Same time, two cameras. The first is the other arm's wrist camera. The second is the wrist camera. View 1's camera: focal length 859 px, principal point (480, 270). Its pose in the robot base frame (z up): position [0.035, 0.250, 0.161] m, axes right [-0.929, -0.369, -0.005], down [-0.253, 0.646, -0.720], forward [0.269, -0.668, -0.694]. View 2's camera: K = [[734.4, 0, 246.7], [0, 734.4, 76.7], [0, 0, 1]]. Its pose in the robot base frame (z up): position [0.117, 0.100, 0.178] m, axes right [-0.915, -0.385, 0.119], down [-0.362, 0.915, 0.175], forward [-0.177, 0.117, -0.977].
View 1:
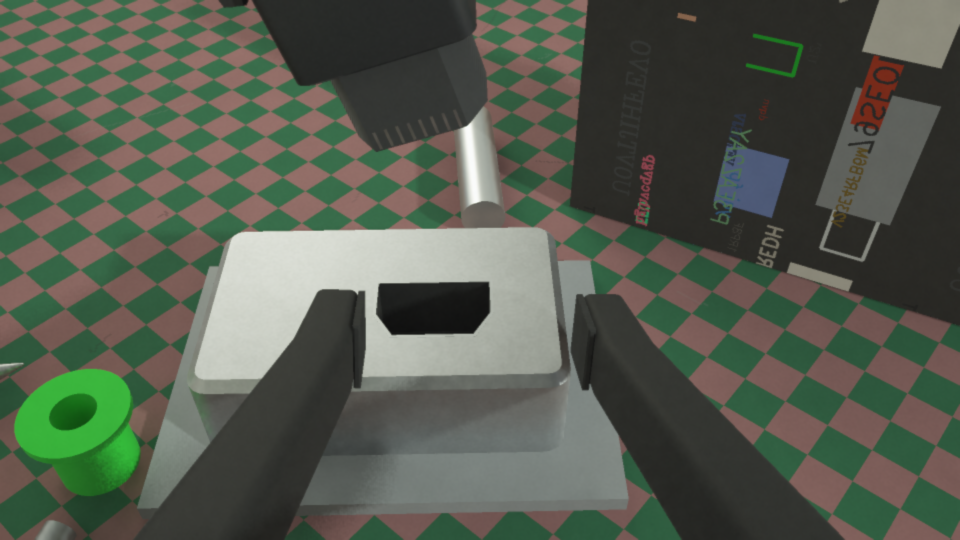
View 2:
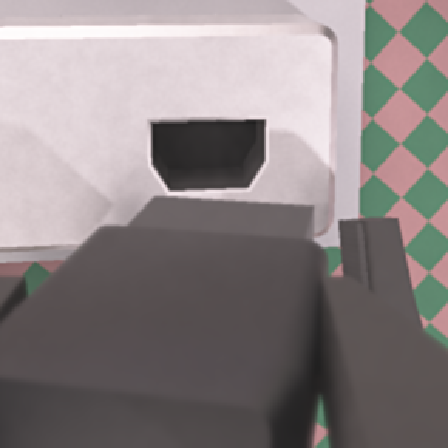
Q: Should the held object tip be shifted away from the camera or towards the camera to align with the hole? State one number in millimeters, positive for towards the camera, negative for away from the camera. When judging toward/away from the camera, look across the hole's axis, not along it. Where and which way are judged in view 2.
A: 0

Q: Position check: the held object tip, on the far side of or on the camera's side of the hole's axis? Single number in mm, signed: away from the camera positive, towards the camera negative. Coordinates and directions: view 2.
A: 0
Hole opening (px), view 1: (433, 307)
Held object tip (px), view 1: (423, 115)
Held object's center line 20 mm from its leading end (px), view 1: (379, 14)
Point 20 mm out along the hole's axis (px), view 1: (429, 237)
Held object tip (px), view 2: (233, 247)
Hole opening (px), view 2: (208, 155)
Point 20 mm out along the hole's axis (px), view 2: (216, 185)
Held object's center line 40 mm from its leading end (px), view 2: (147, 416)
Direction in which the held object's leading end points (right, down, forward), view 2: [0.19, -0.18, 0.97]
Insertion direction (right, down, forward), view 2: [-0.12, -0.18, 0.98]
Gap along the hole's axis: 48 mm
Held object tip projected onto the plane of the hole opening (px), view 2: (210, 155)
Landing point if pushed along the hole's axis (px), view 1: (434, 307)
